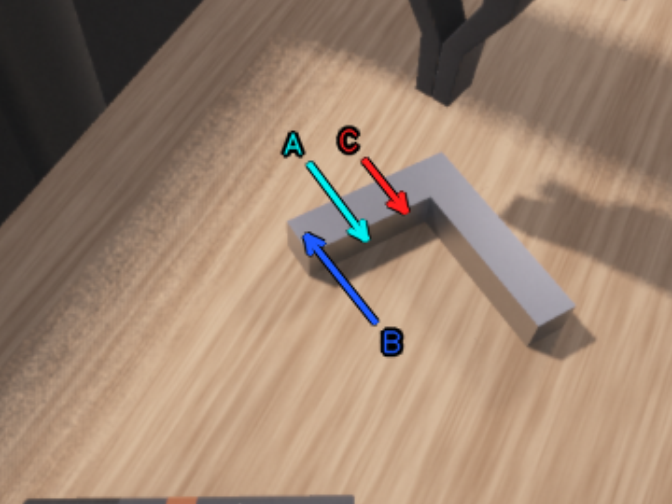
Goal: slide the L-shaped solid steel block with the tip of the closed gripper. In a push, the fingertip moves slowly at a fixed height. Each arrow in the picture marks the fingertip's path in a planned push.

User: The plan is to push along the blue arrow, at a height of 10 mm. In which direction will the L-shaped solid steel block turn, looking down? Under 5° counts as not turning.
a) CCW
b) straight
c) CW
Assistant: c

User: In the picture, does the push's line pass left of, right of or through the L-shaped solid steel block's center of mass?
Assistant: Left of it

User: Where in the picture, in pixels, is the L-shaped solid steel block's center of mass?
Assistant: (433, 235)

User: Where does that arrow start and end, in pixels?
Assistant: From (374, 321) to (307, 236)
